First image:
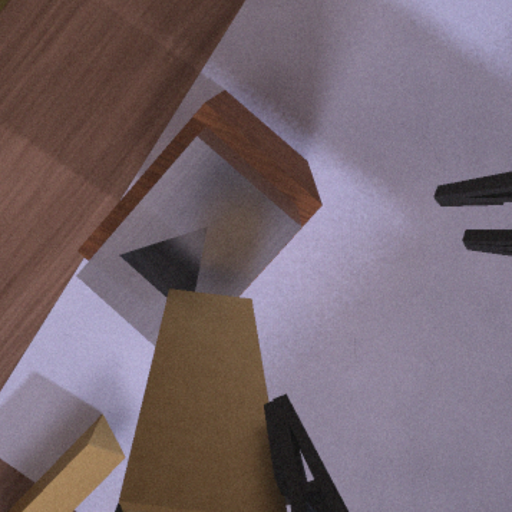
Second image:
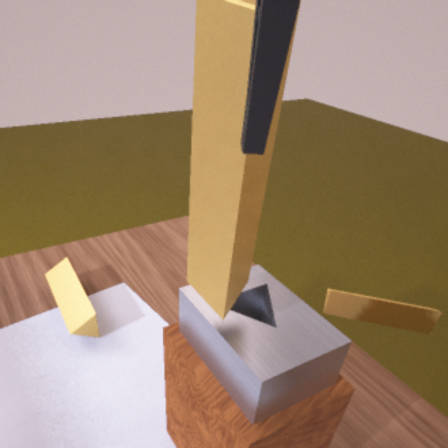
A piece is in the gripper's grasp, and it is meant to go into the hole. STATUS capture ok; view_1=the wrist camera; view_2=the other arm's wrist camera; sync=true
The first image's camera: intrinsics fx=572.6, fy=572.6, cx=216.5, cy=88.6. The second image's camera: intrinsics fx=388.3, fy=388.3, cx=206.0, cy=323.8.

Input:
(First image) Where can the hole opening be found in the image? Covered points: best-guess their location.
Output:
x=171, y=266
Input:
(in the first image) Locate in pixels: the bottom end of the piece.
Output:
x=207, y=316
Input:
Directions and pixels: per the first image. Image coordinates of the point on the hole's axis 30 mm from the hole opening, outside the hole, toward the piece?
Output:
x=153, y=305
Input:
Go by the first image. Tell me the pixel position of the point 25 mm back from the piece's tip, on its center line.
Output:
x=206, y=353
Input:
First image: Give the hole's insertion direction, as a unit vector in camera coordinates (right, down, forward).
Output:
[0.10, -0.05, 0.99]
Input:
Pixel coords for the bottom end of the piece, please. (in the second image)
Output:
x=219, y=294
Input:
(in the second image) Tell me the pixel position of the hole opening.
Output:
x=251, y=303
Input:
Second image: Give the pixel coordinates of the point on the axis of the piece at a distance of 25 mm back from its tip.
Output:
x=225, y=243
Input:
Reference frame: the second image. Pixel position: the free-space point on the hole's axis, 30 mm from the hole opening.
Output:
x=260, y=243
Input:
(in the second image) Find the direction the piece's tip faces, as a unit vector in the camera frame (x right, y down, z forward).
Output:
[-0.06, 0.68, 0.73]
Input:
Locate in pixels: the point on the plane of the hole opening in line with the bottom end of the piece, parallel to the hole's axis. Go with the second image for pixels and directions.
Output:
x=217, y=315
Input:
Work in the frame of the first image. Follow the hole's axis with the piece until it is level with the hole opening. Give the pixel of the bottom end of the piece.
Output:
x=211, y=301
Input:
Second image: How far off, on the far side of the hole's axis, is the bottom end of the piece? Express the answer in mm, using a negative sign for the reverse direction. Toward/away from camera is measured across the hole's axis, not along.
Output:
-11
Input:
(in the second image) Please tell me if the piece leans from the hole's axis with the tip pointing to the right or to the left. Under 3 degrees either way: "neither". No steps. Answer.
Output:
neither
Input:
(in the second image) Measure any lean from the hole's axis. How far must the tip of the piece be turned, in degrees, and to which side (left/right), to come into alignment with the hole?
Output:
1.8 degrees, right
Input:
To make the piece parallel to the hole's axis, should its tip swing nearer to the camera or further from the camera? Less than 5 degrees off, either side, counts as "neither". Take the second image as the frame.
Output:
nearer
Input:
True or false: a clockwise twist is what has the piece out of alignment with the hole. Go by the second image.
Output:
True
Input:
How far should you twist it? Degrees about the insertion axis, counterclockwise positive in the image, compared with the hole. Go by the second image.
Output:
+26.1
